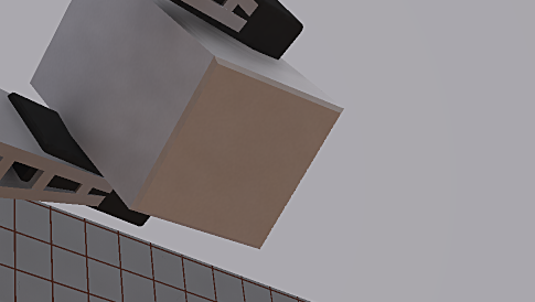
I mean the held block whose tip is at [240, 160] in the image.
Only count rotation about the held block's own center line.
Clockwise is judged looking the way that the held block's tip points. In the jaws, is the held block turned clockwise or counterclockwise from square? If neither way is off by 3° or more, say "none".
clockwise

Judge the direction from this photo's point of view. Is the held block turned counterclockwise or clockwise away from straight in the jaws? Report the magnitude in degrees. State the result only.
counterclockwise, 8°

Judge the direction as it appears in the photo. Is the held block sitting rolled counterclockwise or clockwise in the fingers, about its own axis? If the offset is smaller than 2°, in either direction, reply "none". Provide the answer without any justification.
counterclockwise
